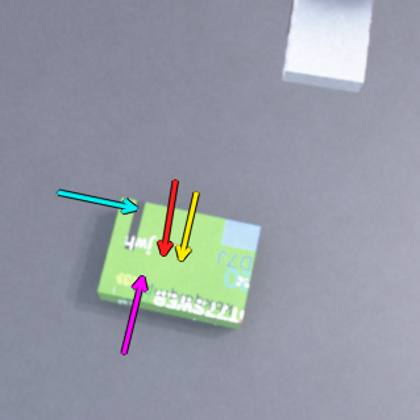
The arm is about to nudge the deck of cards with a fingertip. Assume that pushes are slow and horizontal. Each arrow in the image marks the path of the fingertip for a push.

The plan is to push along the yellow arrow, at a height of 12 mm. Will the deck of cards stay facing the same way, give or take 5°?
Yes.
